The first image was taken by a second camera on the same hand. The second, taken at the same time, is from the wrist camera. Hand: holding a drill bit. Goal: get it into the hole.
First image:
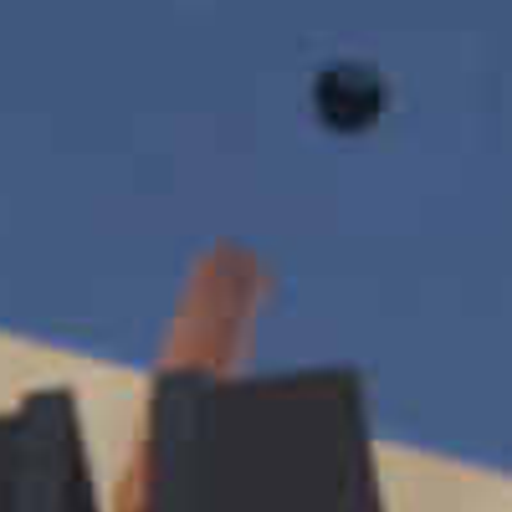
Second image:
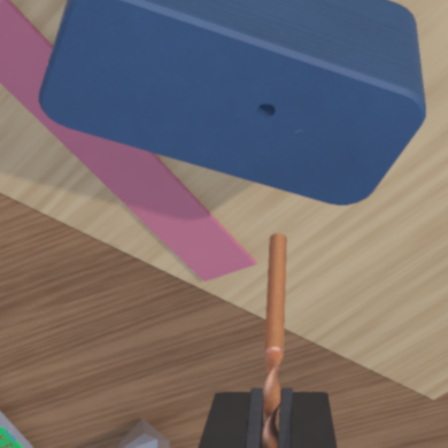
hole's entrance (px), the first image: x=348, y=97
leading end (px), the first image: x=226, y=278
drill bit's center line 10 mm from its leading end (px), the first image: x=206, y=343
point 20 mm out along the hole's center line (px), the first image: x=322, y=170
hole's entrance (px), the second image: x=266, y=110
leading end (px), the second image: x=278, y=237
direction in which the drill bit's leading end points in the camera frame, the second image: [-0.02, -0.66, 0.75]
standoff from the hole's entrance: 34.0 mm
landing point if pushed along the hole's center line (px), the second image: x=283, y=105
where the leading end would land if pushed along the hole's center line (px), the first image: x=284, y=137

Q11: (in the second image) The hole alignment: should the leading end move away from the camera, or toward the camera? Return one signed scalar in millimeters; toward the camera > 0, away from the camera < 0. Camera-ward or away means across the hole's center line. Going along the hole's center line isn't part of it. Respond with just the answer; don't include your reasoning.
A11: -1.7

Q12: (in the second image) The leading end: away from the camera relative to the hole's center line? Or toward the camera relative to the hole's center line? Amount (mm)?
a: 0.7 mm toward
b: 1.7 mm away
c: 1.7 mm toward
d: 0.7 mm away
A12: c

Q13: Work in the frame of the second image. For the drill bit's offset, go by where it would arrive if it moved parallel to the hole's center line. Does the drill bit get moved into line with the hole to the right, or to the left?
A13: left

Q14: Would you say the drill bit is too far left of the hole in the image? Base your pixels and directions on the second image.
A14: No

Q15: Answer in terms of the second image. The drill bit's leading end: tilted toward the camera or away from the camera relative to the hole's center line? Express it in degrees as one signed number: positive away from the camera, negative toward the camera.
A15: +2.8

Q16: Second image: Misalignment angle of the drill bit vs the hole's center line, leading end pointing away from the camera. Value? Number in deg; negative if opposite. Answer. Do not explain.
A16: +2.8
